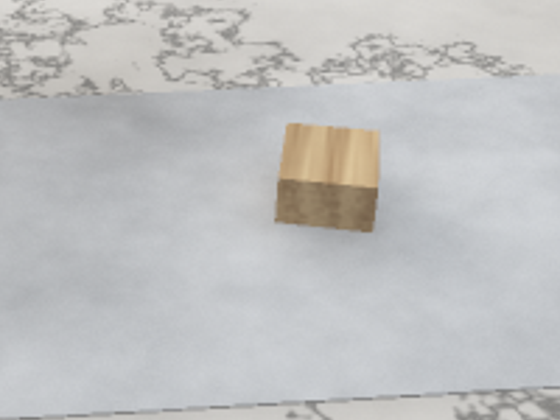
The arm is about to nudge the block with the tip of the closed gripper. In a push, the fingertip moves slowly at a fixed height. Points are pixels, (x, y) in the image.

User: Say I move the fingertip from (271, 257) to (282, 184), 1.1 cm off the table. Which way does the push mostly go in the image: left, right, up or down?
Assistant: up

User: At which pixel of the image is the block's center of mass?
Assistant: (328, 175)

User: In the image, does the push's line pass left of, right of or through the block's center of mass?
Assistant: Left of it

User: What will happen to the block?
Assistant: It slides, and turns clockwise by about 20° (seen from above).
